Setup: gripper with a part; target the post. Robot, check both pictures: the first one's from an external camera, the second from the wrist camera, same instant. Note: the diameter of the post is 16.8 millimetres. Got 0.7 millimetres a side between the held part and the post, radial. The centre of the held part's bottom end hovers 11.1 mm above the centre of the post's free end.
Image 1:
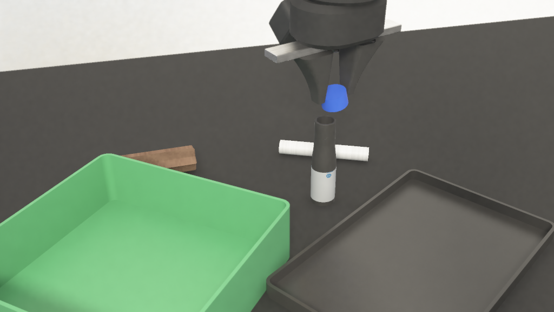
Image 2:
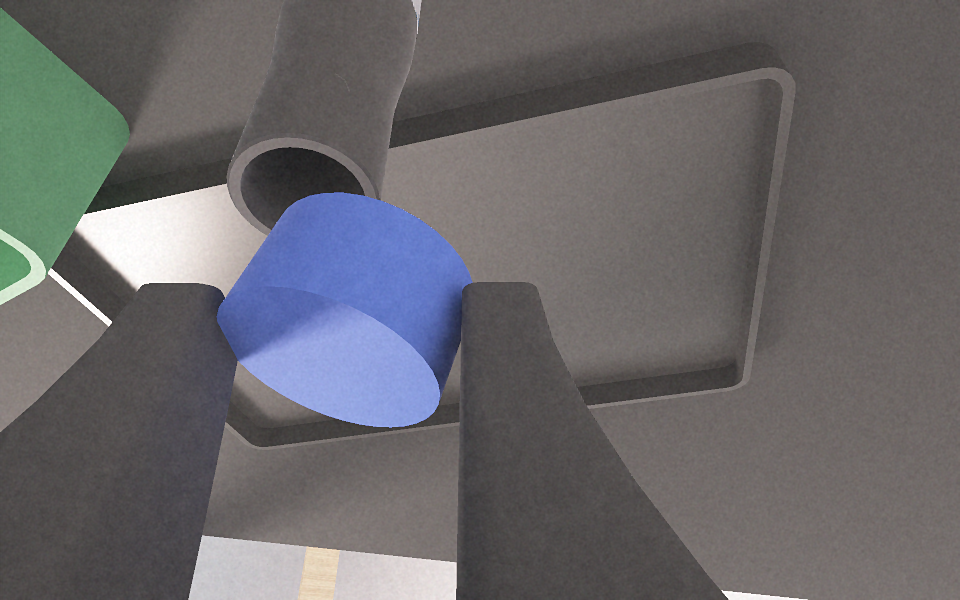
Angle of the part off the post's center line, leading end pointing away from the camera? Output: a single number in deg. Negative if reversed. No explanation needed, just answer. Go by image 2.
-5.9

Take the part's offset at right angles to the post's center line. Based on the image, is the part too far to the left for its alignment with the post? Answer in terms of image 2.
No

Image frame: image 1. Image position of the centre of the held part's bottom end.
[335, 104]

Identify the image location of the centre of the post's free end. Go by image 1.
[325, 120]

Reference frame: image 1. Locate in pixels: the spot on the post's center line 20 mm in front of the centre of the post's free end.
[326, 96]

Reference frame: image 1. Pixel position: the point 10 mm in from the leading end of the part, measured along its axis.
[333, 93]

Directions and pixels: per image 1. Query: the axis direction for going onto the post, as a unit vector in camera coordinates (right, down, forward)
[0.00, 0.87, 0.50]

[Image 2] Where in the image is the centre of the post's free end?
[304, 198]

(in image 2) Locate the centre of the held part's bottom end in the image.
[375, 272]

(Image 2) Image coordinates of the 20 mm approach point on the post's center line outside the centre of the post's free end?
[265, 342]

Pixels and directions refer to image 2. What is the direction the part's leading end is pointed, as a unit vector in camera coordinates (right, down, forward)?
[0.26, -0.75, 0.61]

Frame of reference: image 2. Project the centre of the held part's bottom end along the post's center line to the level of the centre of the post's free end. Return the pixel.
[385, 199]

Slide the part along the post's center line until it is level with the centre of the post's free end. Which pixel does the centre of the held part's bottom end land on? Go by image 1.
[334, 117]

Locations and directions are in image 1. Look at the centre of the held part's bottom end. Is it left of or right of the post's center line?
Right

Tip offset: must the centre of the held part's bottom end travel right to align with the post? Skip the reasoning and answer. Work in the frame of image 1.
No

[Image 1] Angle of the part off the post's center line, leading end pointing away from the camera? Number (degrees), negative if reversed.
10.8

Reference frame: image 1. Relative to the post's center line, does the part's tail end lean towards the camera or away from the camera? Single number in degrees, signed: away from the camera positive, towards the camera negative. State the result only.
-10.8
